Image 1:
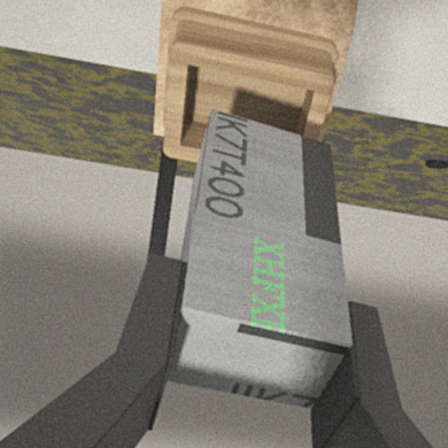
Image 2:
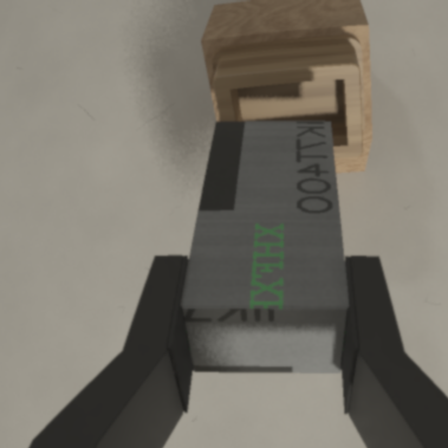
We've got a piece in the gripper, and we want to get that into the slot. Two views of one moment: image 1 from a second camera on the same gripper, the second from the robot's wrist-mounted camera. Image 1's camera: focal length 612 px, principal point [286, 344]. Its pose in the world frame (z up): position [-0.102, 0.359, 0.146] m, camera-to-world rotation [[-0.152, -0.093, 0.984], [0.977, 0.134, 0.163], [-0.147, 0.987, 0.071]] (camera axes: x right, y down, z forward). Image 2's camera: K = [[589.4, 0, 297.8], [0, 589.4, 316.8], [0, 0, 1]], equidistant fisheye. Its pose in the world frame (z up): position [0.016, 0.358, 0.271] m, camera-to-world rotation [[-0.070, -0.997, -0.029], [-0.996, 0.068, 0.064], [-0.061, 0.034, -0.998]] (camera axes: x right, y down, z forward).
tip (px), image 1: [260, 161]
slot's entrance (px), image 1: [245, 119]
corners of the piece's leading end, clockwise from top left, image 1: [211, 107], [330, 143], [303, 207], [193, 177]
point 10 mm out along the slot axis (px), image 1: [243, 137]
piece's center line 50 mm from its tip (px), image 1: [255, 296]
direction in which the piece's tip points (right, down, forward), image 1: [-0.01, -0.75, 0.67]
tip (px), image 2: [273, 151]
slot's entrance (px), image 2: [290, 117]
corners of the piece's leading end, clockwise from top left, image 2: [216, 120], [330, 120], [327, 182], [220, 181]
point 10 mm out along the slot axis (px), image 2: [290, 134]
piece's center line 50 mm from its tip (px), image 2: [268, 278]
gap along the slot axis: 1.93 cm
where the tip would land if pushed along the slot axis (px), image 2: [275, 118]
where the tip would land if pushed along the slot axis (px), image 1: [261, 123]
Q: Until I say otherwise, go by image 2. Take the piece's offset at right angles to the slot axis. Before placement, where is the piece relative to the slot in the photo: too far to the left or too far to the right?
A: It's too far to the left.
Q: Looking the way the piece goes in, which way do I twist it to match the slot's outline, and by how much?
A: Counterclockwise, 6°
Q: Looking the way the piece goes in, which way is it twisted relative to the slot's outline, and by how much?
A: Clockwise, 6°
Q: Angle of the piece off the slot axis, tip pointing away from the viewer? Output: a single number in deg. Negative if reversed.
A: 0
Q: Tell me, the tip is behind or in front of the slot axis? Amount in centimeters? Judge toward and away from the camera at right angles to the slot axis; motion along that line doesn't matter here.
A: behind, 0.04 cm
